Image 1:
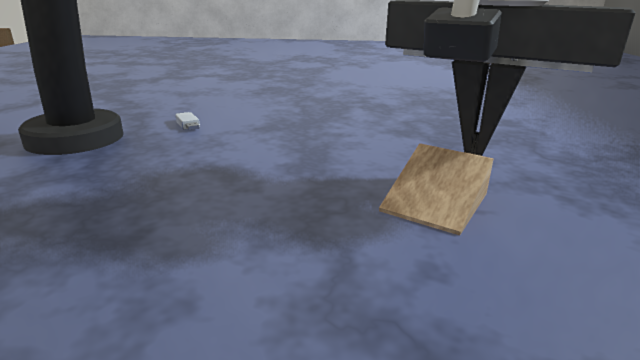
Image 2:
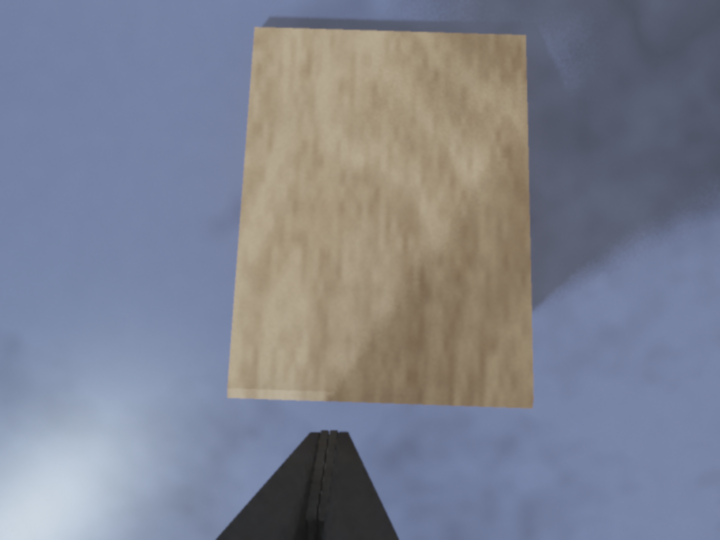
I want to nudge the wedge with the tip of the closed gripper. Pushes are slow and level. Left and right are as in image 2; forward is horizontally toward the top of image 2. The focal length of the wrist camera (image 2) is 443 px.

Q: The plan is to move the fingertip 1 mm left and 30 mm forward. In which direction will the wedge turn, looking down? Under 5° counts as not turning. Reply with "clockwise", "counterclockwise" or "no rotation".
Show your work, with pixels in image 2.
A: The push goes from (329, 443) to (322, 323).
In image 2, it goes mostly up.
The center of mass is at (382, 249).
The push's line passes left of the center of mass.
Pushing up, left of the center of mass, turns it clockwise.
Answer: clockwise

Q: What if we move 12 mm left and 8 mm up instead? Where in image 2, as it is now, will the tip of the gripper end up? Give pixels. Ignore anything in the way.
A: (272, 464)

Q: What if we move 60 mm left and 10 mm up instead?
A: (49, 468)

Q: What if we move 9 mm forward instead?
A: (329, 410)

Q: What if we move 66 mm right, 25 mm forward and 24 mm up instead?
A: (708, 401)
